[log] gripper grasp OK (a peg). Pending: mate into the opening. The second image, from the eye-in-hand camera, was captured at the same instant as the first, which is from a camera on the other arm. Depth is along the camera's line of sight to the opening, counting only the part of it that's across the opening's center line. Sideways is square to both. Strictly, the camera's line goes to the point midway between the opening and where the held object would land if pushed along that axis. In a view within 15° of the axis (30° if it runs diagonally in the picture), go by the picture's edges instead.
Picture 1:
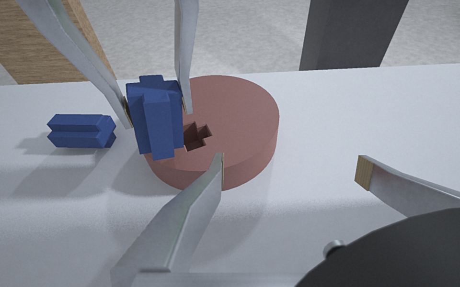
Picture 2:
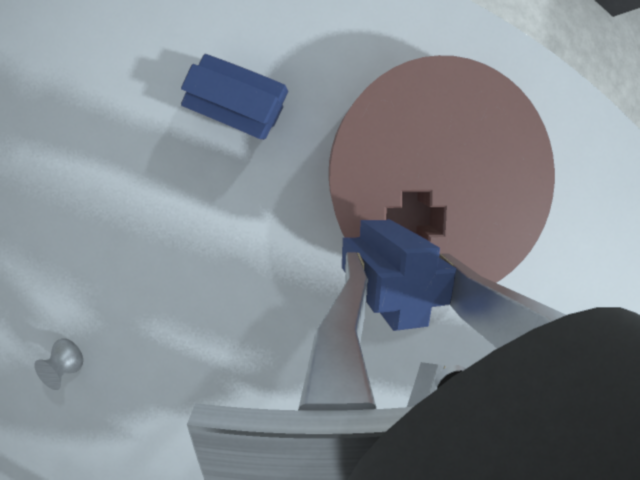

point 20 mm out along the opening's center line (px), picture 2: (427, 231)
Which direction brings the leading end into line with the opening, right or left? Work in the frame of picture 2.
right
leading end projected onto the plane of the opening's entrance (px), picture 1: (165, 154)
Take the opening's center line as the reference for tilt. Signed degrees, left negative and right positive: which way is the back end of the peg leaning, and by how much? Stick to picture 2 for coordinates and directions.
+10.3°
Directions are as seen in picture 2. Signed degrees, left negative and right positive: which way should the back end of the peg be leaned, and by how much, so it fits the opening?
-10.3°
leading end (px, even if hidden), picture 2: (372, 251)
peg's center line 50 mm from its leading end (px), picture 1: (153, 87)
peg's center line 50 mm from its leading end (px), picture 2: (417, 290)
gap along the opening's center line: 11 mm
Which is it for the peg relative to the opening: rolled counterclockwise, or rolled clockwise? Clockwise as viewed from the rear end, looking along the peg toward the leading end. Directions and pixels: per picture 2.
clockwise
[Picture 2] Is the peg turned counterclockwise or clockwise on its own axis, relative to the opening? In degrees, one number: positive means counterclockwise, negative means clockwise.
-3.3
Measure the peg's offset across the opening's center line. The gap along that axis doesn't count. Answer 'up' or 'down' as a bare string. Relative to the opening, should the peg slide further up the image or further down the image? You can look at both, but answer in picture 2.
up
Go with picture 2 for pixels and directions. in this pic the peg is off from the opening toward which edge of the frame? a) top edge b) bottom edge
b
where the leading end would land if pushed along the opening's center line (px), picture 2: (369, 245)
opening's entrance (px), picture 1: (190, 135)
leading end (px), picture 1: (161, 145)
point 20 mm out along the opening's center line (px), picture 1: (186, 117)
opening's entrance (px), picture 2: (416, 222)
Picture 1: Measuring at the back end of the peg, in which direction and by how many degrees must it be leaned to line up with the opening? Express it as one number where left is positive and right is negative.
+10.3°
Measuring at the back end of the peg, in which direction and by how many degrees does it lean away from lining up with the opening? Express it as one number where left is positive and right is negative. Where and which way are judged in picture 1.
-10.3°
